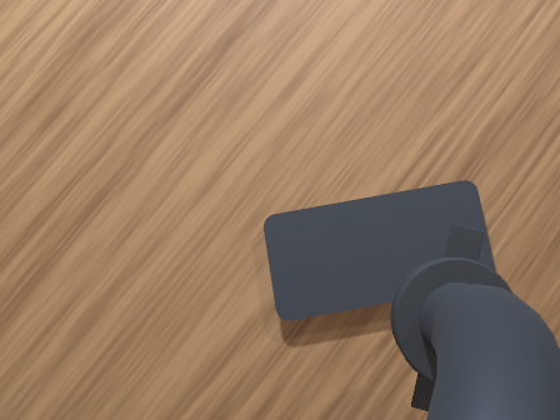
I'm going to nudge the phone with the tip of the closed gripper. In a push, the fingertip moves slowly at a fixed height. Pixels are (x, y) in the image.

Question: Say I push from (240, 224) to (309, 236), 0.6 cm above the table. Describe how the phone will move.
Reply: It slides along with almost no turn.
